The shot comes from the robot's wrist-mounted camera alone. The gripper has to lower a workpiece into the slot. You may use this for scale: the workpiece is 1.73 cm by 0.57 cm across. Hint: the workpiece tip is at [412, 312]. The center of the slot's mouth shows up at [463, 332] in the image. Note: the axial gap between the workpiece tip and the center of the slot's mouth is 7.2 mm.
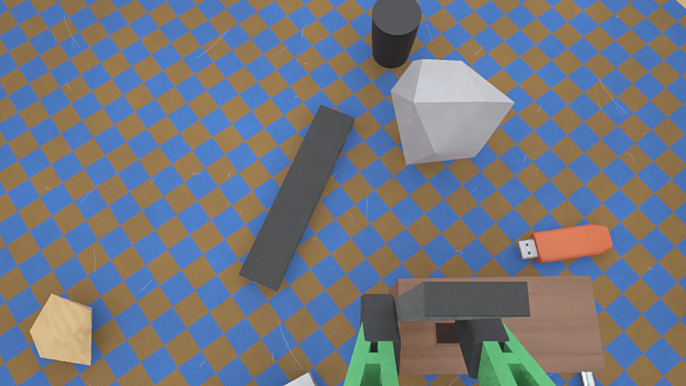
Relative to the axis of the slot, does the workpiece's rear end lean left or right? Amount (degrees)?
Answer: Left, 1°
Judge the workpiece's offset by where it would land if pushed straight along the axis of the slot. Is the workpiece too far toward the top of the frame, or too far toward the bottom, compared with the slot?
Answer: Too far toward the top
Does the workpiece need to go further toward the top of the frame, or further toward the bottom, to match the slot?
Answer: Further toward the bottom
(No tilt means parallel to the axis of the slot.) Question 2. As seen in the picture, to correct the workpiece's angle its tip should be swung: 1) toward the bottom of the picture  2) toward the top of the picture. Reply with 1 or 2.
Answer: 1
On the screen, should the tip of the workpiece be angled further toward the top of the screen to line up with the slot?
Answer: No
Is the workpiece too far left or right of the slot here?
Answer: left
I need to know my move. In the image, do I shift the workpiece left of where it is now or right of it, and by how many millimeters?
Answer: Right of it, 18 mm
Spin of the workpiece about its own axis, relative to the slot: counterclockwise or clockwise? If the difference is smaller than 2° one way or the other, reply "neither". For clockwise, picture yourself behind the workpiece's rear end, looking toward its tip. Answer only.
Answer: neither
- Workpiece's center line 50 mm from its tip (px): [438, 306]
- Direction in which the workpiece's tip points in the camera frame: [0.01, 0.25, 0.97]
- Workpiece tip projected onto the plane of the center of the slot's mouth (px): [410, 313]
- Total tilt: 3°
